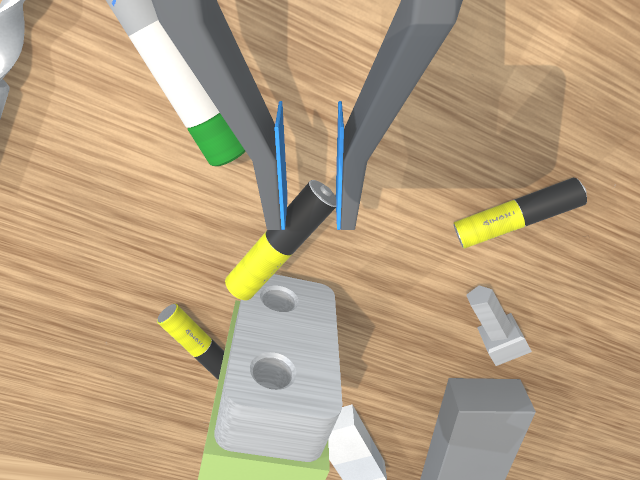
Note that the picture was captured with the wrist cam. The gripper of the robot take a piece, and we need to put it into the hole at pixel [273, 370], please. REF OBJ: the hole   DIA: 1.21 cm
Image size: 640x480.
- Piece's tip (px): (238, 287)
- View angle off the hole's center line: 42.5°
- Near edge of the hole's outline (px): (270, 386)
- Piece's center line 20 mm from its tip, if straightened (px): (250, 236)
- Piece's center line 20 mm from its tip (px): (274, 247)

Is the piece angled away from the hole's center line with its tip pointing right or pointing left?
Left

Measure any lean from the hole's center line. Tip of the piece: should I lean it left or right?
Right.

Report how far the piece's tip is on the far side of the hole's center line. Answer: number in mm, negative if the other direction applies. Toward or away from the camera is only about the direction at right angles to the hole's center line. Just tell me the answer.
19.6

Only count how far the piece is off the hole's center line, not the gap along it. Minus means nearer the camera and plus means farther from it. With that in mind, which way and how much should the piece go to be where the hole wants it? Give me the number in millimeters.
-19.6 mm
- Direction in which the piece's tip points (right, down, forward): [-0.62, 0.65, 0.43]
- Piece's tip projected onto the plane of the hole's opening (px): (232, 314)
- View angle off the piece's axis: 53.7°

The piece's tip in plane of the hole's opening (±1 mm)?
No
